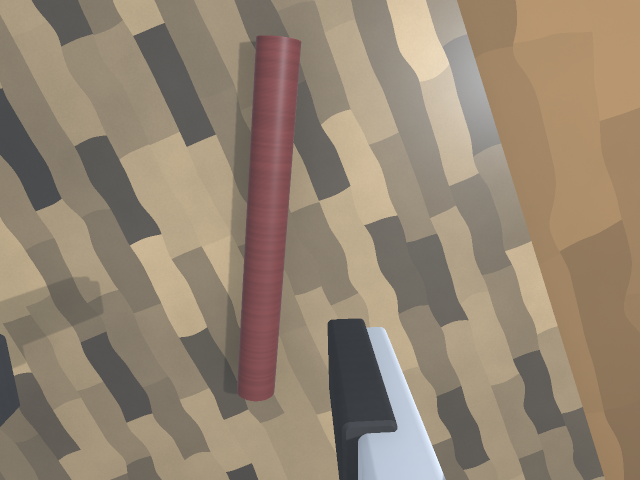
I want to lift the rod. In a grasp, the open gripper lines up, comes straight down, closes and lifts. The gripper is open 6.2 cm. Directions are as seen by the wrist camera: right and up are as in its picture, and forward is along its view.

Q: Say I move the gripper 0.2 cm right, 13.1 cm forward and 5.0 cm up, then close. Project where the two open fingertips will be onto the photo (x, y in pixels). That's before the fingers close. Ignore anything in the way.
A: [197, 189] and [328, 184]

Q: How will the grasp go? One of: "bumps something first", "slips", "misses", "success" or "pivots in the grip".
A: success

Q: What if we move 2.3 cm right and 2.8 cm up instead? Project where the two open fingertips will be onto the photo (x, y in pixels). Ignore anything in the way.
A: [131, 229] and [442, 218]
